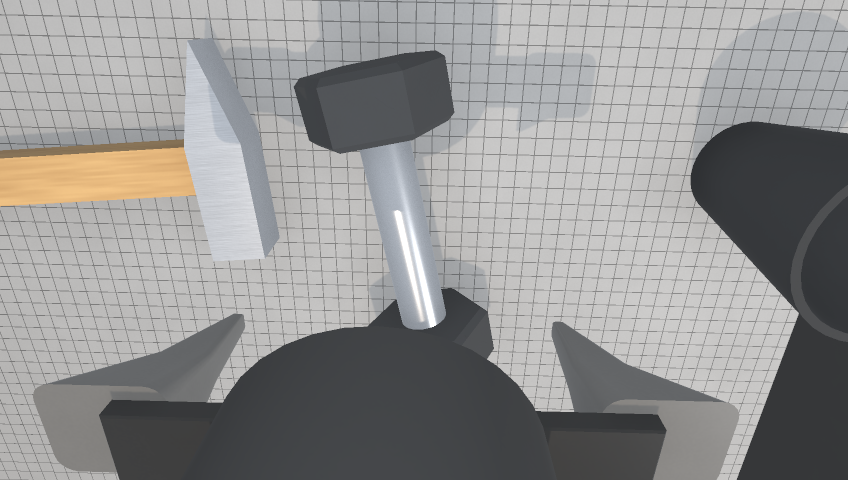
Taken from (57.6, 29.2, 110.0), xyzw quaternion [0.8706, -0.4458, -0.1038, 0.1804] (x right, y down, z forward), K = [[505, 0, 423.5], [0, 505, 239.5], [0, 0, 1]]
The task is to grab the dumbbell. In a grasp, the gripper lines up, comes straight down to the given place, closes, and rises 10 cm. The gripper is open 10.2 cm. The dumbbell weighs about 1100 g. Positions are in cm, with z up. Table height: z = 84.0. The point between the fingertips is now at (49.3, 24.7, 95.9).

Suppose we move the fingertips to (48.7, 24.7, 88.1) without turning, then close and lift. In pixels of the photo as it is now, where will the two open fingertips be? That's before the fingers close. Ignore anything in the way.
(292, 240) and (506, 244)

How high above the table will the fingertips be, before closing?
4.1 cm

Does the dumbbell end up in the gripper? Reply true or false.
false
